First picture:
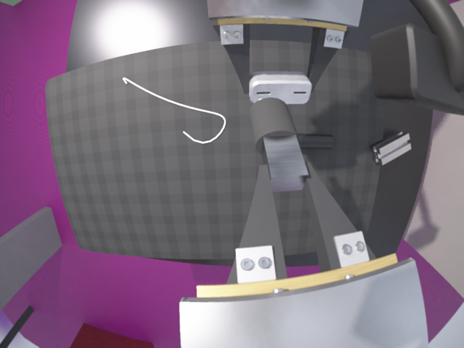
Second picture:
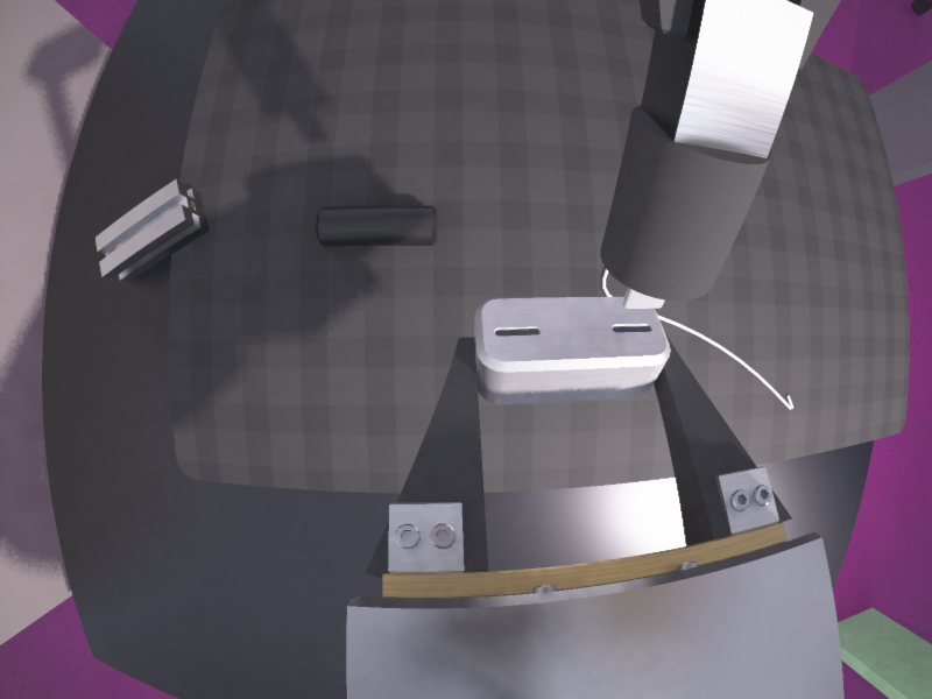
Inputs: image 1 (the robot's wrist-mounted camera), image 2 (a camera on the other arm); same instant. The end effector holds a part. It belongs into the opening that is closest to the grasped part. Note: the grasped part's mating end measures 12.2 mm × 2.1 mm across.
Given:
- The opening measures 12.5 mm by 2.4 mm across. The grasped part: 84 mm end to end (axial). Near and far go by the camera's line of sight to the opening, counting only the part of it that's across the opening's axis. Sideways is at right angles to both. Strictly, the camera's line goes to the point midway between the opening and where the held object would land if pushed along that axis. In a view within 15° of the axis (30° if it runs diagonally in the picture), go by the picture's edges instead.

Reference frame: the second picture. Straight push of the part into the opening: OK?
Yes. It's lined up and straight, so slide it straight in.

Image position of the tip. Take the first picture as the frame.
(265, 99)

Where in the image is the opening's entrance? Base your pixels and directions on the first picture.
(263, 93)

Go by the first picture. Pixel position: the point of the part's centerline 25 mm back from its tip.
(270, 118)

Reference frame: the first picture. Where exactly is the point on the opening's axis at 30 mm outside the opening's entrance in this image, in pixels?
(269, 114)

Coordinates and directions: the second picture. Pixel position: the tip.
(642, 305)

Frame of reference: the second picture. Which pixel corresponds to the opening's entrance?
(632, 328)

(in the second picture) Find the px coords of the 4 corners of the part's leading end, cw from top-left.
(622, 303), (659, 303), (661, 308), (624, 308)

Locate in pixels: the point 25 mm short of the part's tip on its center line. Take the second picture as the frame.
(669, 233)

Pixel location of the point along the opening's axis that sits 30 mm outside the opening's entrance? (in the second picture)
(664, 247)

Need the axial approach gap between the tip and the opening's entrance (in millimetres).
10

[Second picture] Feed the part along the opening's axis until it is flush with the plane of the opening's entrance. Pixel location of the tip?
(632, 328)

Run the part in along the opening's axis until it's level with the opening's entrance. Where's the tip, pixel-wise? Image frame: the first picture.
(263, 93)
